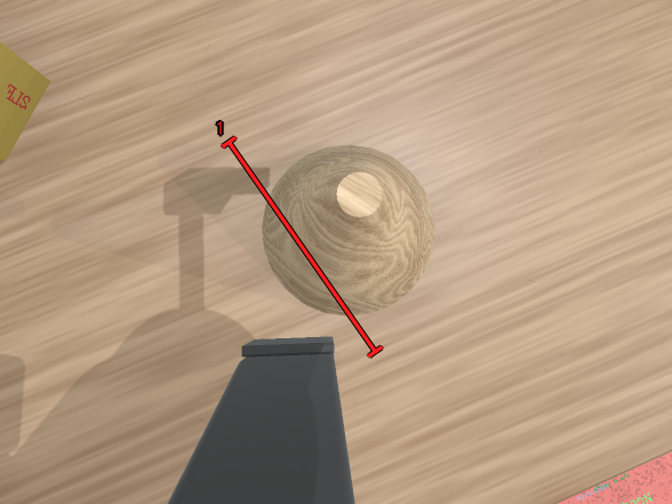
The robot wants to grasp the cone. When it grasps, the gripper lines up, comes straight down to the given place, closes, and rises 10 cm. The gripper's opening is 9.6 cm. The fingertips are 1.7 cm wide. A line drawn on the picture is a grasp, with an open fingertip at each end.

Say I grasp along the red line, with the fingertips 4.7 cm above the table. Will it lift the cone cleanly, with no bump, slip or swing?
No
